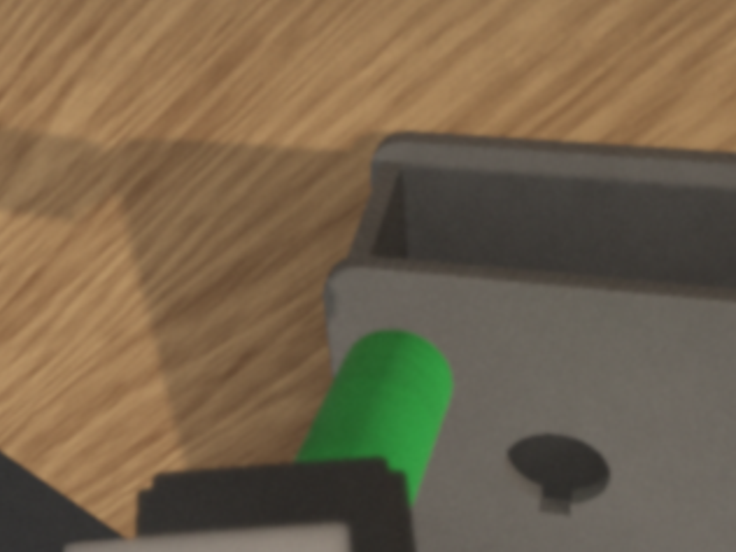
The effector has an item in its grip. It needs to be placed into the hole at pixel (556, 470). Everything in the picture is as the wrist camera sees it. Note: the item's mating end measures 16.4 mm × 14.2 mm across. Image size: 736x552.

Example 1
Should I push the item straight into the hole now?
No. Swing the item's rear end 14.8 deg further from the camera, pivoting on its leading end. Roll it 2.3 deg anticlockwise, as seen from its rear end. Move the item 23.3 mm to the right and 24.8 mm further from the camera. Then slide it straight in.
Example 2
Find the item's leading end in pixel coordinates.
[396, 379]
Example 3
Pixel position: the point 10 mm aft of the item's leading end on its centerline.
[379, 420]
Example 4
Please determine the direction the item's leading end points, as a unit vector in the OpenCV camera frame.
[0.28, -0.52, 0.81]
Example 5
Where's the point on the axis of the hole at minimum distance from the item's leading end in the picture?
[542, 542]
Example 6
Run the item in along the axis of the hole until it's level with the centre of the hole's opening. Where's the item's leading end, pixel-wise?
[418, 308]
